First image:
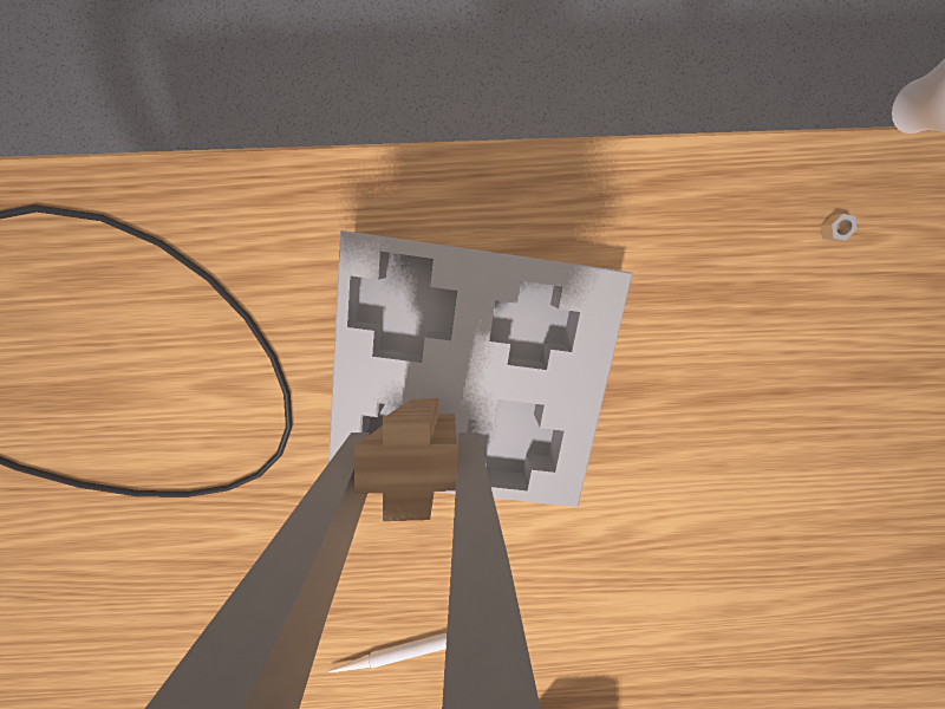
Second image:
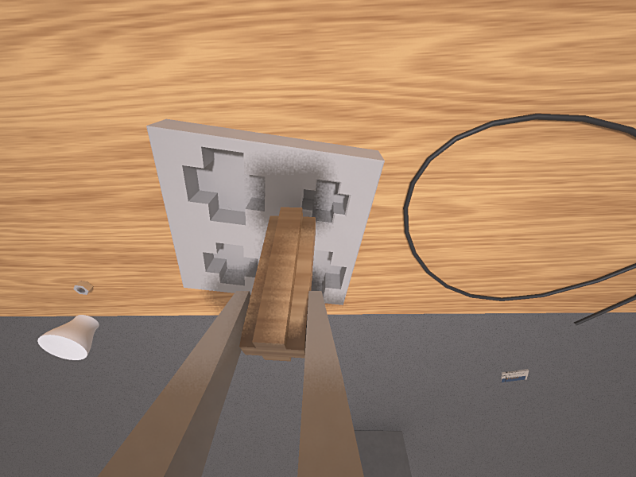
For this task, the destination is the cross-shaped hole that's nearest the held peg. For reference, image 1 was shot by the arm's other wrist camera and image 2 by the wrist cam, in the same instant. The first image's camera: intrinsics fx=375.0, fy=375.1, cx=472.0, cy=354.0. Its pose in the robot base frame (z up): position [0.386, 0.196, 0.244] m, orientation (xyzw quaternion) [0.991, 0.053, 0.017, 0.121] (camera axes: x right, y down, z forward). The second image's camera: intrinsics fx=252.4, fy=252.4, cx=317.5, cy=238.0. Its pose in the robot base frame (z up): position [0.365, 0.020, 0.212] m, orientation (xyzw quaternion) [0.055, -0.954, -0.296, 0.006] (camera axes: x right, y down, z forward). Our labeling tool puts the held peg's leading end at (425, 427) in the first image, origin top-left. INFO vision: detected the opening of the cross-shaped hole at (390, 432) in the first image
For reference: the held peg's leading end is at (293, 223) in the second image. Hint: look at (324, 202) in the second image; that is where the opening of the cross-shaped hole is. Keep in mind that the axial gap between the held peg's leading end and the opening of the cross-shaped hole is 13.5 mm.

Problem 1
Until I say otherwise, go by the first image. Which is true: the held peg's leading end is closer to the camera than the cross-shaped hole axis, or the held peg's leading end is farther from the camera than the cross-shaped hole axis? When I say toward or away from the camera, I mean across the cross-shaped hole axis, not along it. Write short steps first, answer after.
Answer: The first image: tip at (425, 427), cross-shaped hole at (390, 432)
The second image: tip at (293, 223), cross-shaped hole at (324, 202)
Let g be the gap along the axis, d the offset away from the first image's camera, and s the offset to the right in the first image
s ≈ 17.1 mm
In the first image it looks -8.6 mm out along the axis: 0.46 g + 0.88 d - 0.07 s = -8.6
In the second image it looks 13.6 mm out along the axis: 0.44 g - 0.84 d - 0.31 s = 13.6
Solving: g = 13.5 mm, d = -15.4 mm
=> closer

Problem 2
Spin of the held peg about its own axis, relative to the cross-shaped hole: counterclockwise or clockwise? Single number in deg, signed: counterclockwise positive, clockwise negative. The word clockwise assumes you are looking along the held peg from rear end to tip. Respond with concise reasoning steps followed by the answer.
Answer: Across its tip, its midline runs from (396, 428) to (455, 427)
Matched to the cross-shaped hole, that would run from (396, 424) to (454, 431)
So it's rolled about 8° counterclockwise
=> 8

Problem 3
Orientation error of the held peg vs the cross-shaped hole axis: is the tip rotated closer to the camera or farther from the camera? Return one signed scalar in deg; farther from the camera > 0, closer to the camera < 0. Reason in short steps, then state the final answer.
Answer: If it were straight, the held peg would be seen about 26° from end-on
It's seen about 9° from end-on
Its rear end leans 26 - 9 = 17° closer to the camera, so its tip points farther from the camera
=> 17
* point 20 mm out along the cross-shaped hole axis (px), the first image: (382, 449)
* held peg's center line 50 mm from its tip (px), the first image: (416, 446)
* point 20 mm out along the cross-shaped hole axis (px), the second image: (324, 217)
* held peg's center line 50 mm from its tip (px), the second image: (283, 289)
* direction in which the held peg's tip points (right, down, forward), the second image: [0.05, -0.78, 0.63]
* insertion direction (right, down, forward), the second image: [0.02, -0.57, 0.82]
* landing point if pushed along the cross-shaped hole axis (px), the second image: (295, 213)
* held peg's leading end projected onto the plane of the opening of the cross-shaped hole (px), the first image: (428, 417)
